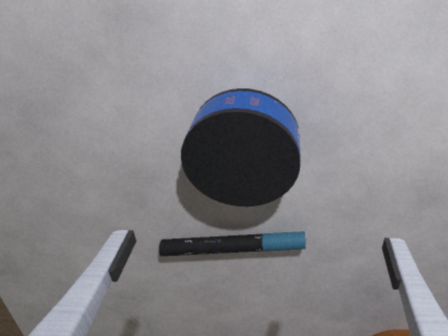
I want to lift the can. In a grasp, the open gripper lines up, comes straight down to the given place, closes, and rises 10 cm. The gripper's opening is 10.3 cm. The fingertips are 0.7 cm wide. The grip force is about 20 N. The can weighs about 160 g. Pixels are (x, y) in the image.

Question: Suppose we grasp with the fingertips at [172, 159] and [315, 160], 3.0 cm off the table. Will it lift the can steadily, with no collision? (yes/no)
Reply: yes
